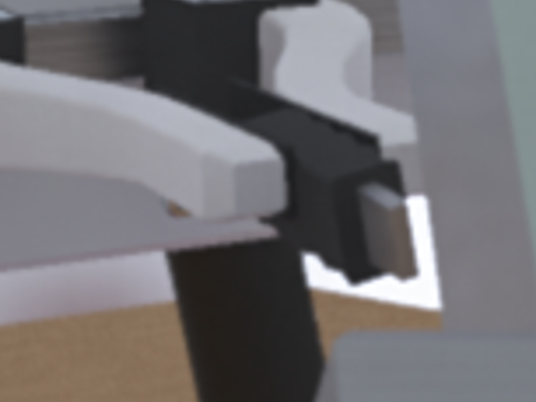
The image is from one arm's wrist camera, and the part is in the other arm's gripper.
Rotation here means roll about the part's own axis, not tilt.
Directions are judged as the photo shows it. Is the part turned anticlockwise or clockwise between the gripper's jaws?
anticlockwise

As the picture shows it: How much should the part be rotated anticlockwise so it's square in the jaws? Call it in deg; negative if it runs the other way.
-10

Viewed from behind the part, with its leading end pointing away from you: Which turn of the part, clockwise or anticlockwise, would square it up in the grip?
anticlockwise

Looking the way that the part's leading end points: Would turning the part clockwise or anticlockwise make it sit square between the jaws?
anticlockwise
